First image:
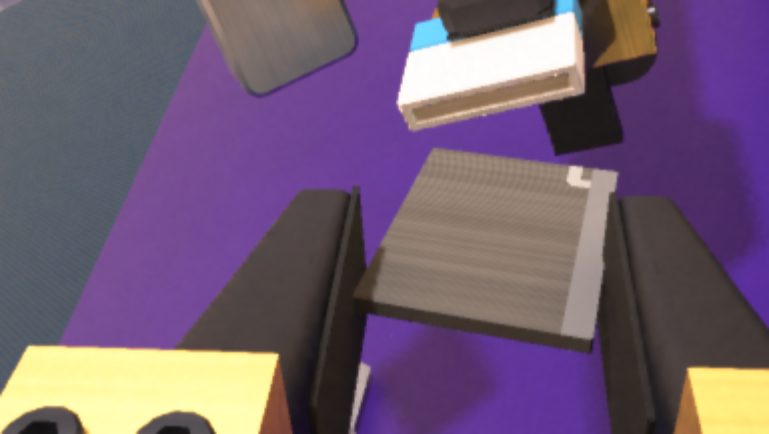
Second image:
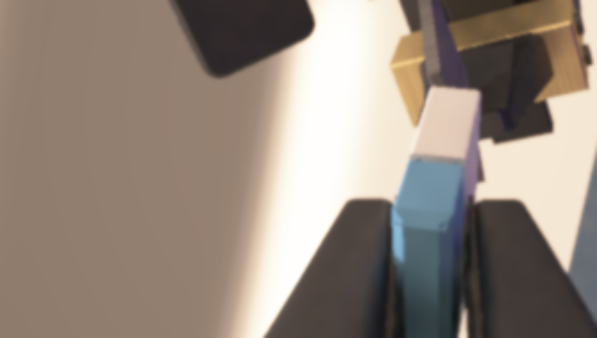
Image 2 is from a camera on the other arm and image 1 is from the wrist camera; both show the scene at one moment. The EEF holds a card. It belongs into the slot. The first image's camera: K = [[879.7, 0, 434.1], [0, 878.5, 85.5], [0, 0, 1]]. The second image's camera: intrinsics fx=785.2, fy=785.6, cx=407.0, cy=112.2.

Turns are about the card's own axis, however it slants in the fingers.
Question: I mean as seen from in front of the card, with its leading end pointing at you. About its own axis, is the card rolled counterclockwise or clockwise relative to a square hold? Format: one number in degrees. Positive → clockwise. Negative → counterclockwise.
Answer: -0.9
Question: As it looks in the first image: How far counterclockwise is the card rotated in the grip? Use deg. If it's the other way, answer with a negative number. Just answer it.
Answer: -0.9
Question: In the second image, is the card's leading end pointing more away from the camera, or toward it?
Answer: toward
